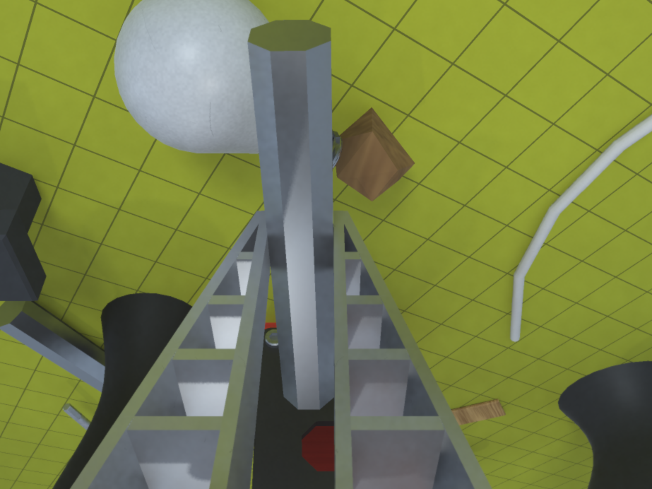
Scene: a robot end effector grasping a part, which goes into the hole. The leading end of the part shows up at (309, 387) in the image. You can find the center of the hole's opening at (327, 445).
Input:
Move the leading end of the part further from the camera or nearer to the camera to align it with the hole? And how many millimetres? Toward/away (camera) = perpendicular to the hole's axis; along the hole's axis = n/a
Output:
Nearer, 2 mm
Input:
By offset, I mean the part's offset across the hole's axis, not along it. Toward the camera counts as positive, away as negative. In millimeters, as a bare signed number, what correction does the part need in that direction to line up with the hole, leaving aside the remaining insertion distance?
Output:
2
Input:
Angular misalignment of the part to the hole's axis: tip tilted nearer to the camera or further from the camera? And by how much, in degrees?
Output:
Nearer, 7.5°
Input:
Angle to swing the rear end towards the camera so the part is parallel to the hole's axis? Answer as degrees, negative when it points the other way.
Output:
7.5
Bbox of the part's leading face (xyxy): [283, 367, 335, 409]
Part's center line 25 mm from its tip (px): (306, 326)
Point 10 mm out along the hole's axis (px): (329, 431)
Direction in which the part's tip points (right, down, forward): [0.01, 0.77, 0.64]
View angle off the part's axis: 36.4°
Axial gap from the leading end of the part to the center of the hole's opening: 32 mm
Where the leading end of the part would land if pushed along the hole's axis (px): (305, 438)
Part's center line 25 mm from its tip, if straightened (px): (313, 337)
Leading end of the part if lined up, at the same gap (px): (335, 395)
